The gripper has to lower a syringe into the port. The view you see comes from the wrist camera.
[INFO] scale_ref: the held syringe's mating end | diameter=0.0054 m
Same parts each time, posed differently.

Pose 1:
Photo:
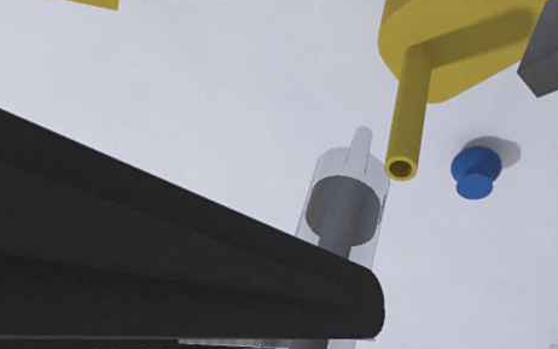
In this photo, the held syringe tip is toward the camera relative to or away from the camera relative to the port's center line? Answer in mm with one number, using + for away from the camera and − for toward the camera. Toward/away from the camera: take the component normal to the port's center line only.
-14.4

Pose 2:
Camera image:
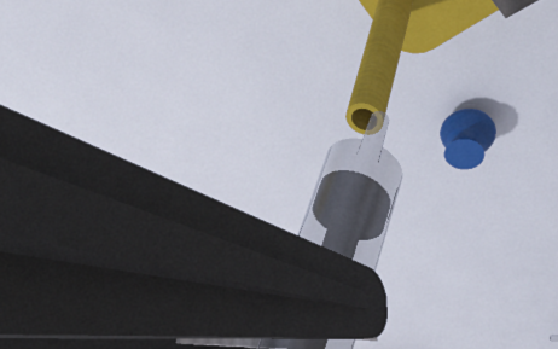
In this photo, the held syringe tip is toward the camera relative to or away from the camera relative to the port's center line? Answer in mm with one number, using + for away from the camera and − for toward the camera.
-4.2

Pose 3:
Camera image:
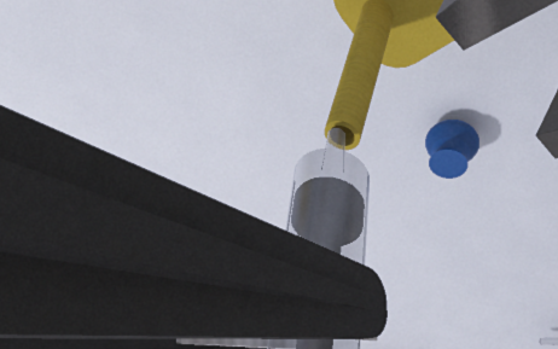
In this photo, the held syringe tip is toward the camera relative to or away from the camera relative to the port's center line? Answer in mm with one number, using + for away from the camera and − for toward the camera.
-1.3

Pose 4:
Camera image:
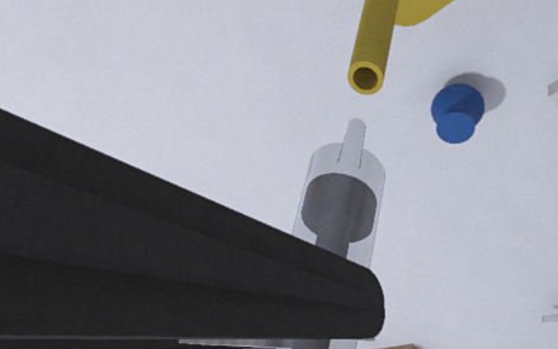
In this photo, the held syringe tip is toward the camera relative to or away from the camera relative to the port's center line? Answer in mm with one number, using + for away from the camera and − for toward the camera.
-0.4

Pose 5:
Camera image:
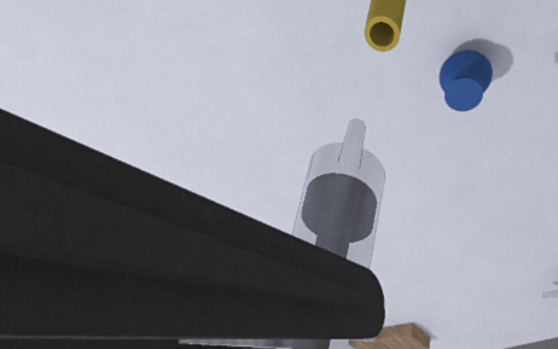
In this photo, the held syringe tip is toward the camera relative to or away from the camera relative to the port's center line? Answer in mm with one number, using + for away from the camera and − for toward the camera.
2.2

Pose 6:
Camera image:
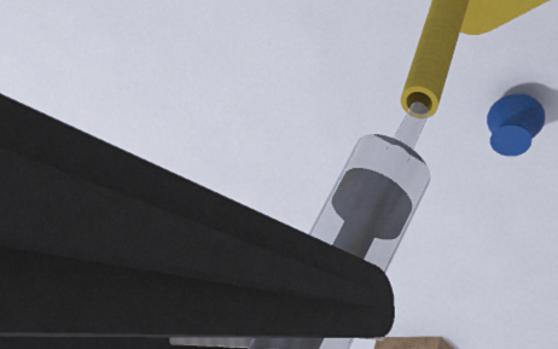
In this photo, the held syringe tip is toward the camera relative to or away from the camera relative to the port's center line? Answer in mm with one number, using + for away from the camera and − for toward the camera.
-7.6

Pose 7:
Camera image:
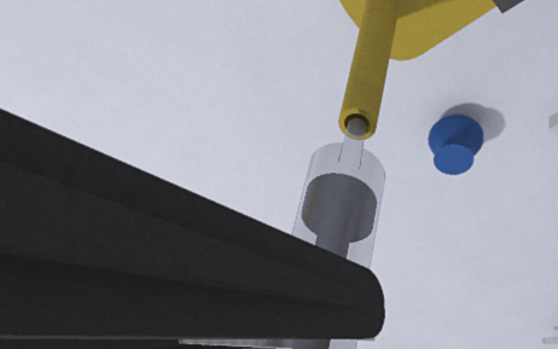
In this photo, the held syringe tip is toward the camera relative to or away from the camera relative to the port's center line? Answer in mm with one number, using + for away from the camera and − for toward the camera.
0.0
